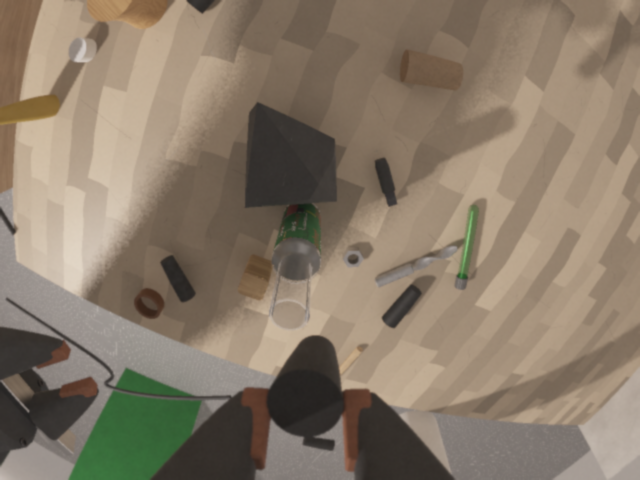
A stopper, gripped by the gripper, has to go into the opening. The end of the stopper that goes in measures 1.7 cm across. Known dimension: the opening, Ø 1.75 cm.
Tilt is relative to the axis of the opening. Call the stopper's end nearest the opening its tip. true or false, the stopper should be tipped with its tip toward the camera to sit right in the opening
true

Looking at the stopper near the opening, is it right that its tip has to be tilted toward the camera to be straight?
Yes

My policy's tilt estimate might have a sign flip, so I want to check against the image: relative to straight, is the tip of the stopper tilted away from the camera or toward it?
The tip is tilted away from the camera.

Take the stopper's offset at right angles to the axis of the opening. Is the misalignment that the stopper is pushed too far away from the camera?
No

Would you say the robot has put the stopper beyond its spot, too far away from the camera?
No

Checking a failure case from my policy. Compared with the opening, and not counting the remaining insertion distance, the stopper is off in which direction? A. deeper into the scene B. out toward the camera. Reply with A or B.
B

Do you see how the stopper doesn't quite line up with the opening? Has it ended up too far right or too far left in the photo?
It's ended up too far right.

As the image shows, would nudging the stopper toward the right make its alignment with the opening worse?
Yes

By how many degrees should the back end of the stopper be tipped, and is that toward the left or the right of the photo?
5.1°, toward the right.
